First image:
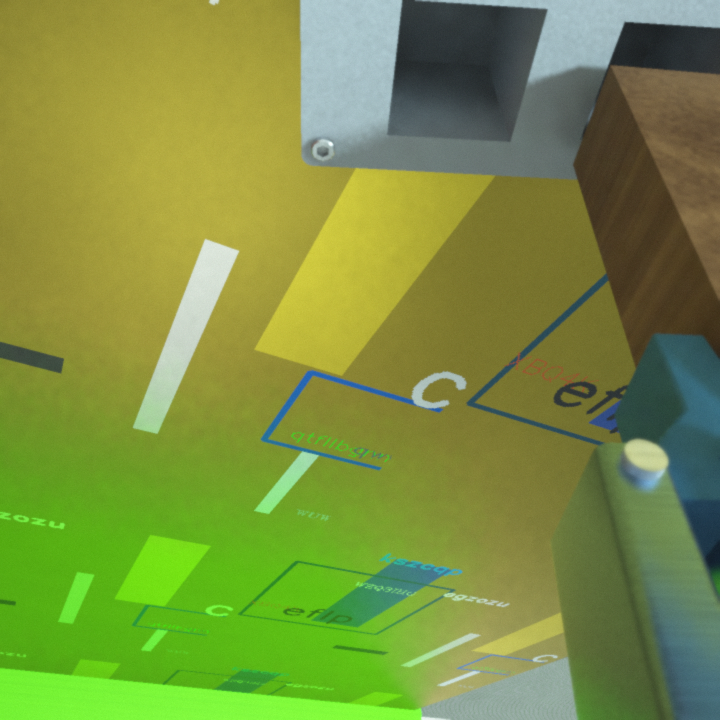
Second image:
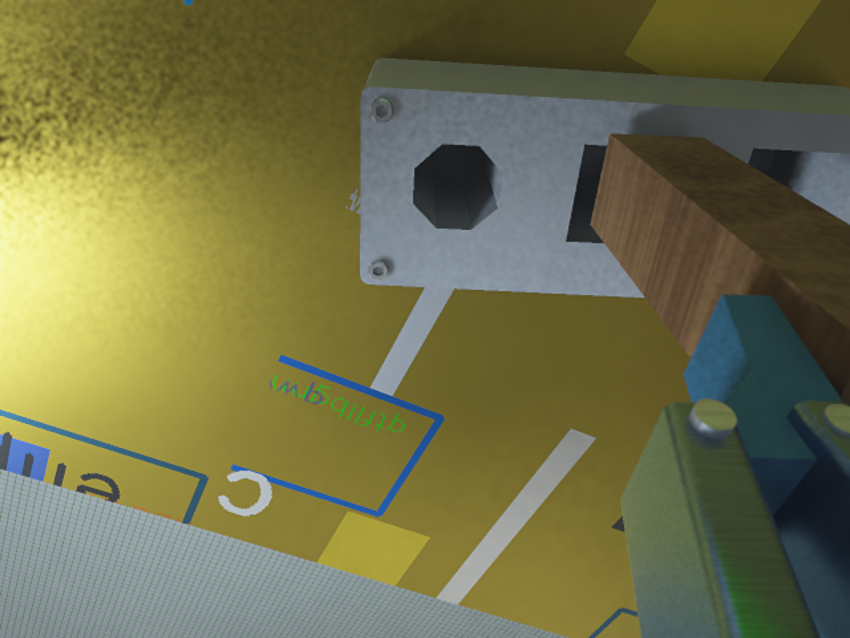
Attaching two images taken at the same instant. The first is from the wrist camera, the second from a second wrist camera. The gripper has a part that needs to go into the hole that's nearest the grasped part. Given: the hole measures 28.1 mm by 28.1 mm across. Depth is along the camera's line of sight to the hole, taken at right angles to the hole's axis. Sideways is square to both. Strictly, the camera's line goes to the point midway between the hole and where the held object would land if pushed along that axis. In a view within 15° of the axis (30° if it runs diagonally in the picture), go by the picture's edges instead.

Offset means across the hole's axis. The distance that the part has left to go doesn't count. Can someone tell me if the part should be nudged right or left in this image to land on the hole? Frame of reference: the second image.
It should be nudged left.
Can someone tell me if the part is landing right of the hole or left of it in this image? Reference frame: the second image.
It's landing right of it.
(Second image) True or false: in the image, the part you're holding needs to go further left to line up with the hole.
True
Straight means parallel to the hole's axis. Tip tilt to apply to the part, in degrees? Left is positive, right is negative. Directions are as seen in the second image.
-3°
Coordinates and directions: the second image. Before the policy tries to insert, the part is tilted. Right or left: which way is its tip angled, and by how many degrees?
Left, 3 degrees
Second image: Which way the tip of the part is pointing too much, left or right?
It points too much to the left.
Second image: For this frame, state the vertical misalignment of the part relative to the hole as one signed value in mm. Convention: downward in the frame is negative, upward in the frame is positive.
+5.9 mm
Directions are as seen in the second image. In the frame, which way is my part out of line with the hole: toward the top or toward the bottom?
top
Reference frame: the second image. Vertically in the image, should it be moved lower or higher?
Lower
